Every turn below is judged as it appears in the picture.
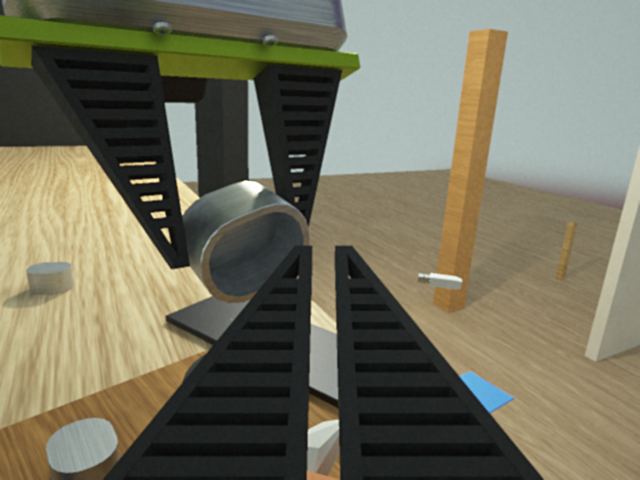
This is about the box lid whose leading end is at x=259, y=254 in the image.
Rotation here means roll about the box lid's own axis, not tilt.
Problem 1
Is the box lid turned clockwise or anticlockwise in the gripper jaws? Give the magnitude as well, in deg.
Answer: anticlockwise, 16.6°
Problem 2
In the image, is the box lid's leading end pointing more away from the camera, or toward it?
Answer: toward
